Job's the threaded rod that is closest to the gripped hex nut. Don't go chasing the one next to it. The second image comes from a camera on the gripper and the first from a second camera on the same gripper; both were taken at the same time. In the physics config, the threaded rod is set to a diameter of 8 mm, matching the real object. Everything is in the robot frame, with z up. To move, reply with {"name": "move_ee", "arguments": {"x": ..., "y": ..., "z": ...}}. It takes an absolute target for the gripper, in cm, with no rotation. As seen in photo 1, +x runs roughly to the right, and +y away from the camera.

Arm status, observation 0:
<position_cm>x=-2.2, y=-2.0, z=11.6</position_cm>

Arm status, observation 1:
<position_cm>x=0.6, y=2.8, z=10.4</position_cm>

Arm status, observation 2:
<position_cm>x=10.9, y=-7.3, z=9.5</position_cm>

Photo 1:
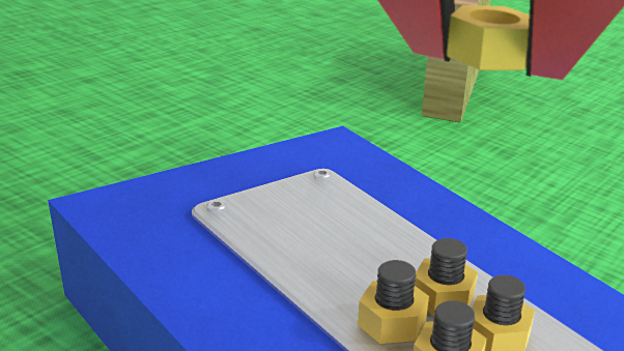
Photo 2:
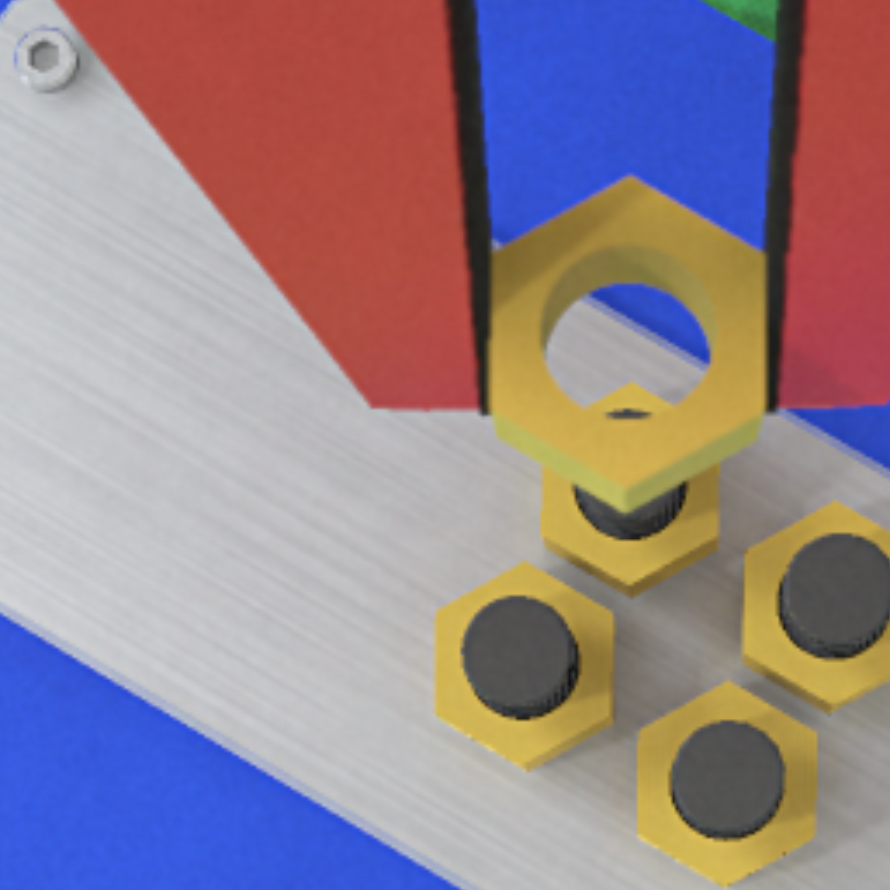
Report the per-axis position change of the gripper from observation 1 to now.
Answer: x=10.3, y=-10.1, z=-0.9
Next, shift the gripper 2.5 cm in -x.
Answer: {"name": "move_ee", "arguments": {"x": 8.4, "y": -7.3, "z": 9.5}}
